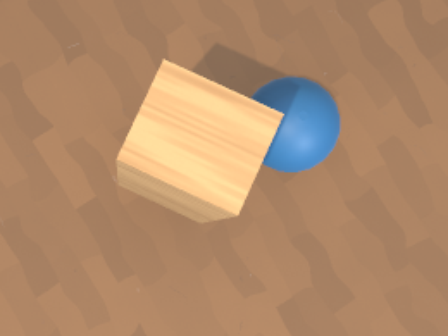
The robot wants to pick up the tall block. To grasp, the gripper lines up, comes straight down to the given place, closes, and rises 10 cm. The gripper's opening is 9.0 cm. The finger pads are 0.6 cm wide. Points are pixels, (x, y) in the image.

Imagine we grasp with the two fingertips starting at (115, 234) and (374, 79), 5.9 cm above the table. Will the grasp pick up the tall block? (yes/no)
no
